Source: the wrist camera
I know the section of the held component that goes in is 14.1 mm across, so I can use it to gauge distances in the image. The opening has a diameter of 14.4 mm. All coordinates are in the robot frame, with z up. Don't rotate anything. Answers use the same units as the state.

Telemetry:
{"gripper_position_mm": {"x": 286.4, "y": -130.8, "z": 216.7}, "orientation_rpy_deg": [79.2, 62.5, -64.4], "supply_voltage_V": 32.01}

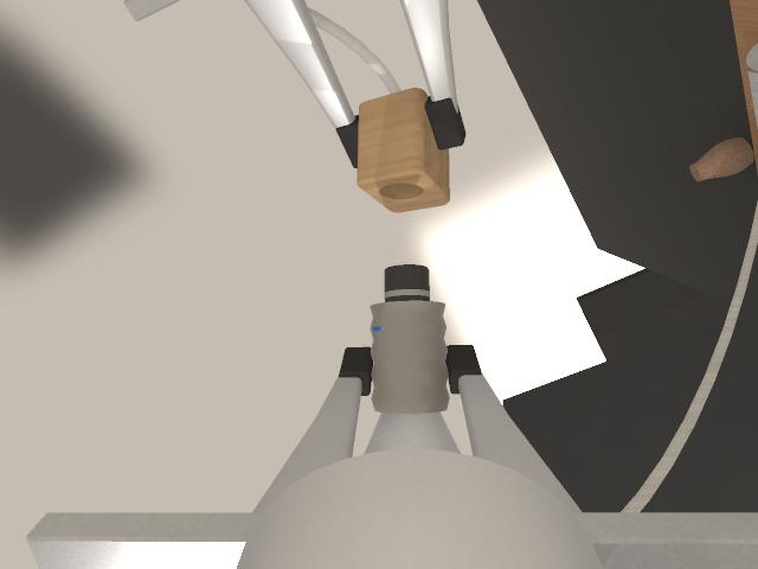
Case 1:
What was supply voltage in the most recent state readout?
32.01 V

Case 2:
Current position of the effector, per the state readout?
{"x": 286.4, "y": -130.8, "z": 216.7}
